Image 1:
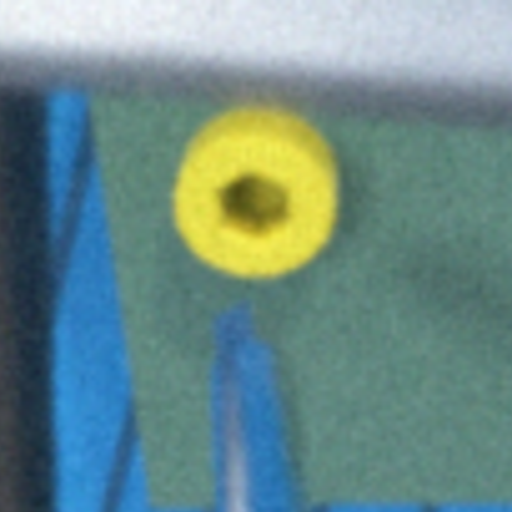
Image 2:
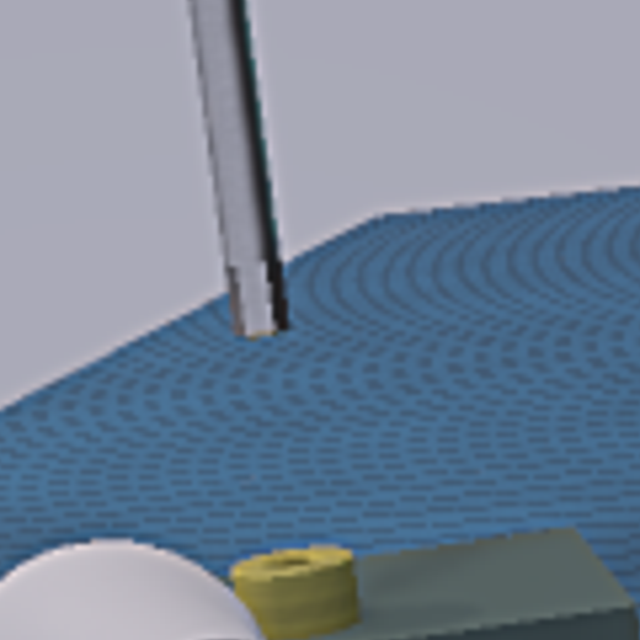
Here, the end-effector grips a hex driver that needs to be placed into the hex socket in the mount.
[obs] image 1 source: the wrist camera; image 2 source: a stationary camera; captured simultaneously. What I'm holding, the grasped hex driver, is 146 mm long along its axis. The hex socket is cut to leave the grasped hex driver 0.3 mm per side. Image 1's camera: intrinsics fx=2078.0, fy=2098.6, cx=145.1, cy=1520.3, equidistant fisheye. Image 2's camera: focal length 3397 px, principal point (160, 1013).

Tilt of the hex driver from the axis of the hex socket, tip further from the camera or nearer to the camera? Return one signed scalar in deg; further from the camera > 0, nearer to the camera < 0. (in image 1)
1
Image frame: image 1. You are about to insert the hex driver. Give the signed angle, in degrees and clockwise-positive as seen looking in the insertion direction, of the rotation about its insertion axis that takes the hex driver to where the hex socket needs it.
-7°
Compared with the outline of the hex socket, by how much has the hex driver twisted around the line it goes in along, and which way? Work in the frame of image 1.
Clockwise, 7°.
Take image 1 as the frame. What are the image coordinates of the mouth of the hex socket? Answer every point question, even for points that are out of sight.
(253, 209)
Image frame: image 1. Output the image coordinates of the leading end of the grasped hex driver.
(248, 333)
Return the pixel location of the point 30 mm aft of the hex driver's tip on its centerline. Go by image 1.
(261, 484)
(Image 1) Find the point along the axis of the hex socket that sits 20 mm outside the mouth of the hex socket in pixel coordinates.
(240, 284)
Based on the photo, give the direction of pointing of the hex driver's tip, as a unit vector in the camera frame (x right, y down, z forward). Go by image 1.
[0.00, -0.86, 0.52]
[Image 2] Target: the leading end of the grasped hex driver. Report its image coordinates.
(262, 336)
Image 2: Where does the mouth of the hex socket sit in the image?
(292, 560)
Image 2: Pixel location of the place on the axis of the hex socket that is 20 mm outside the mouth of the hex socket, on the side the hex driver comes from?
(274, 421)
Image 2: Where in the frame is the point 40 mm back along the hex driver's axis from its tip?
(223, 43)
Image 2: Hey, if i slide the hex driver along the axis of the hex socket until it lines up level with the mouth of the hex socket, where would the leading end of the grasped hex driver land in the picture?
(291, 558)
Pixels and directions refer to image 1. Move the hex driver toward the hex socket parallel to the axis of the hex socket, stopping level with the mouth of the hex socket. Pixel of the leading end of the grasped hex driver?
(268, 208)
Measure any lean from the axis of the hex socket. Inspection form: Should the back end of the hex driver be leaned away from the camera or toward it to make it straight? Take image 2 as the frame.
The back end should be leaned 6° toward the camera.
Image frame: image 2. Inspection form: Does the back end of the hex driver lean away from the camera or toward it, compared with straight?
The back end leans 6° away from the camera.
